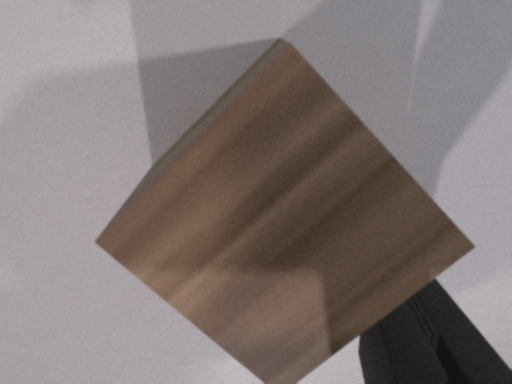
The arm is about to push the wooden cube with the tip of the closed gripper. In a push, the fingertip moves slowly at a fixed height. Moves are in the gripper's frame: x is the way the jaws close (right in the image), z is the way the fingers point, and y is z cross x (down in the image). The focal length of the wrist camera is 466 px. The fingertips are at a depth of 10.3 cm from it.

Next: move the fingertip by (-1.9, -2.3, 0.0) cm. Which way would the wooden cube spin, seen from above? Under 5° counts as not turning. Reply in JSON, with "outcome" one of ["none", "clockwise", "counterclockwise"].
{"outcome": "none"}
